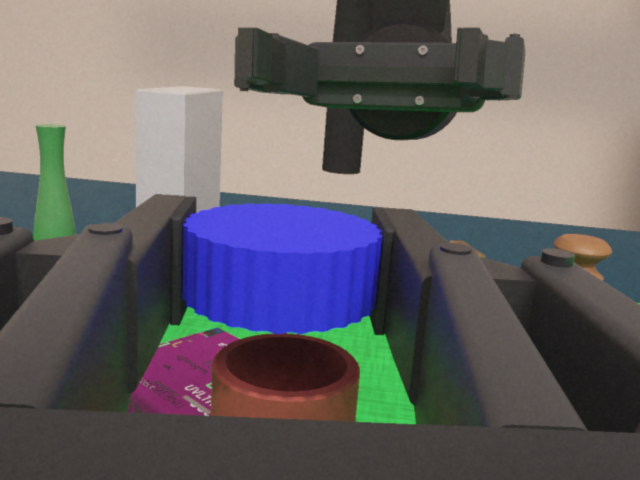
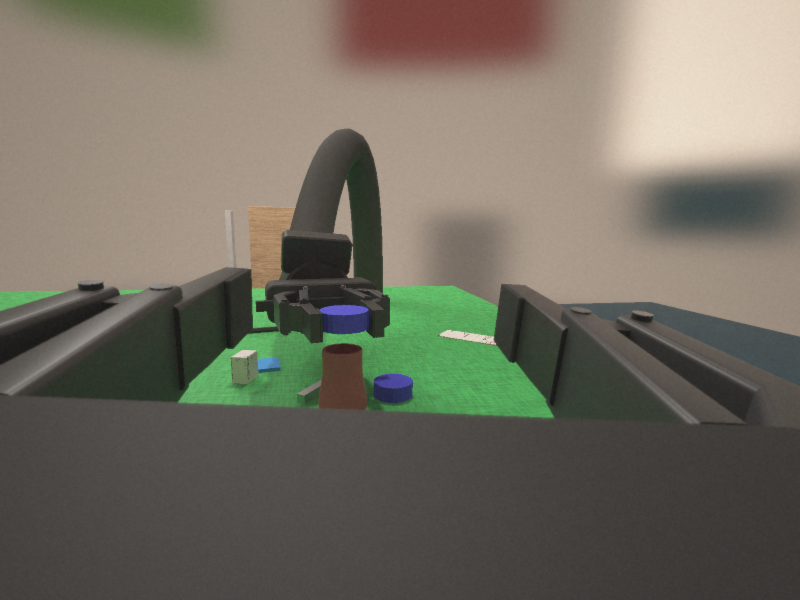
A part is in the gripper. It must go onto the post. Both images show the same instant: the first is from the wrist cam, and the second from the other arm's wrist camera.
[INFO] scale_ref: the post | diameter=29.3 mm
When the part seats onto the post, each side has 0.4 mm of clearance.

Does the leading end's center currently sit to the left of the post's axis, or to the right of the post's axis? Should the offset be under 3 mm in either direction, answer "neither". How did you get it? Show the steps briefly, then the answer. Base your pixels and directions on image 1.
Leading end at (279, 295), post at (286, 361)
Gap along the axis ≈ 14.8 mm
Pushed straight on, it lands at (275, 366)
Its miss has a component of 10.7 px left
Scale that way ≈ 5.11 px/mm
Offset = 10.7 / 5.11 = 2.1 mm
Answer: neither
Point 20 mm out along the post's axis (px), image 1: (292, 265)
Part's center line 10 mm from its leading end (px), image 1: (282, 244)
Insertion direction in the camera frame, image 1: [-0.07, 0.96, 0.26]
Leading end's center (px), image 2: (344, 328)
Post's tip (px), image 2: (342, 348)
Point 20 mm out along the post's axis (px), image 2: (342, 322)
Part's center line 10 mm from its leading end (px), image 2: (344, 314)
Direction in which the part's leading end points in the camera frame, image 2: [-0.01, 0.98, 0.18]
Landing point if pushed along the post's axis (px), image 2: (344, 347)
